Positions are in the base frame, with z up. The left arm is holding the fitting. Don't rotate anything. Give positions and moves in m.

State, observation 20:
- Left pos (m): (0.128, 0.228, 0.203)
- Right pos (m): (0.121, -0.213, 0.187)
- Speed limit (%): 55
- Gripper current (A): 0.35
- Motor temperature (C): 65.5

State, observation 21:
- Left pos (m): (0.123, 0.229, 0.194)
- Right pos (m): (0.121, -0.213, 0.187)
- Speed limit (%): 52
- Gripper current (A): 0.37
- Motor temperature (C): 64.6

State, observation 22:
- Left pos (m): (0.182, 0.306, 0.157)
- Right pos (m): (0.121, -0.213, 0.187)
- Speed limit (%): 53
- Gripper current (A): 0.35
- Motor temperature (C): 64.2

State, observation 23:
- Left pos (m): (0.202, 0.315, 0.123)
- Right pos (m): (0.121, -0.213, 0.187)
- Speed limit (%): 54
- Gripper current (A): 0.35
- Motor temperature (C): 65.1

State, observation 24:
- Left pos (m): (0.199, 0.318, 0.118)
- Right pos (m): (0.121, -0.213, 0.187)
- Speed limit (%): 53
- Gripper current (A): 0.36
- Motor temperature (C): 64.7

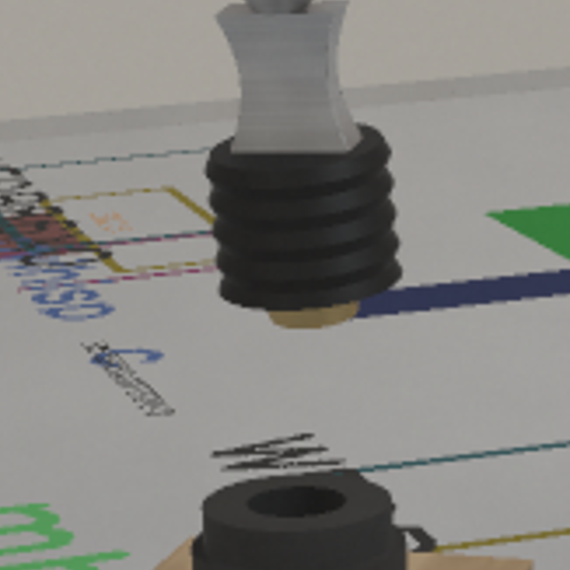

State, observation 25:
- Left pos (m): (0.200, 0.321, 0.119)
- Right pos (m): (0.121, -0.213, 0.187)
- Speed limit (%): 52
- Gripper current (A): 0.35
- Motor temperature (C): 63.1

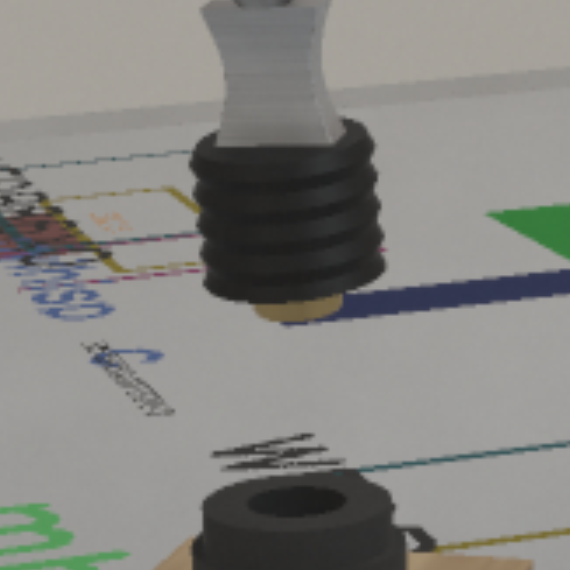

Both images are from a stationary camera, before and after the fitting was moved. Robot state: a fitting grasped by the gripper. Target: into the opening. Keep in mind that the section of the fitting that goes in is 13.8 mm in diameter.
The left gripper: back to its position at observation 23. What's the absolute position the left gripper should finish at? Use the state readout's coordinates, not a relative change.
(0.202, 0.315, 0.123)
